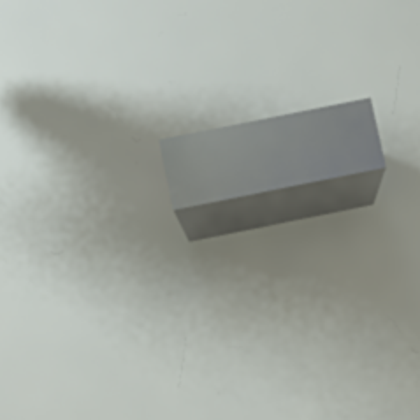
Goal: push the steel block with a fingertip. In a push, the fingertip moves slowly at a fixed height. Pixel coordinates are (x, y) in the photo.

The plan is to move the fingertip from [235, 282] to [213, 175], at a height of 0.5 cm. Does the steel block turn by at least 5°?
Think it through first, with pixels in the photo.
In the photo, it goes mostly up.
The center of mass is at [273, 174]. Projected to the push's height, it's at [274, 187].
The push's line passes left of the center of mass.
Pushing up, left of the center of mass, turns it clockwise.
Answer: Yes
